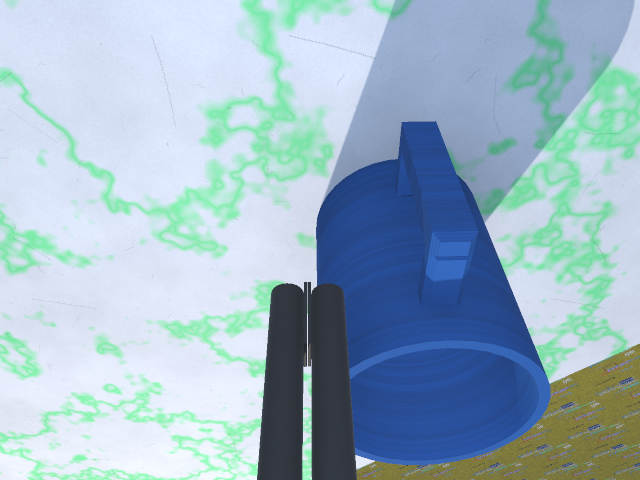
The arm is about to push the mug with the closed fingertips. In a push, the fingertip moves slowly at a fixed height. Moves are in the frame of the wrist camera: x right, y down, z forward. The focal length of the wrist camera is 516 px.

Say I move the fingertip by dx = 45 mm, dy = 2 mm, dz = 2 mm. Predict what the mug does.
It slides, and turns clockwise by about 20° (seen from above).

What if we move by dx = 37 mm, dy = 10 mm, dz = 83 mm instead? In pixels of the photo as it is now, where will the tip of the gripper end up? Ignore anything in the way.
(393, 297)

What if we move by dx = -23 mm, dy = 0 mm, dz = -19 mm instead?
(218, 301)

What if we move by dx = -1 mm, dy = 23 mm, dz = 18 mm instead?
(305, 358)

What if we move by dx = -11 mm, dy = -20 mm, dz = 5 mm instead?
(270, 227)

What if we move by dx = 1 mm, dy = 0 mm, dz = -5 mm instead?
(310, 295)

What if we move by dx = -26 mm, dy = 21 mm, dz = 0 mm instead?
(219, 365)

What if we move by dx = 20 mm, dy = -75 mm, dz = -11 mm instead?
(380, 28)

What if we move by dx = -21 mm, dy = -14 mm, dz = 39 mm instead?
(254, 246)
